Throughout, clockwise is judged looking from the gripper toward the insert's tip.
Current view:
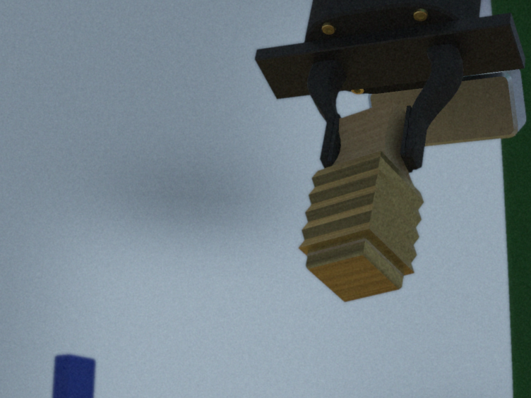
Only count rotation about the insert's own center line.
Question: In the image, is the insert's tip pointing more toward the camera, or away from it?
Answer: Toward

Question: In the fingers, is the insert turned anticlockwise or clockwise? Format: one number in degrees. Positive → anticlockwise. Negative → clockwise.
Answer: -16

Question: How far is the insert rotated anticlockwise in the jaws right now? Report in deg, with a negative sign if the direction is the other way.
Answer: -16
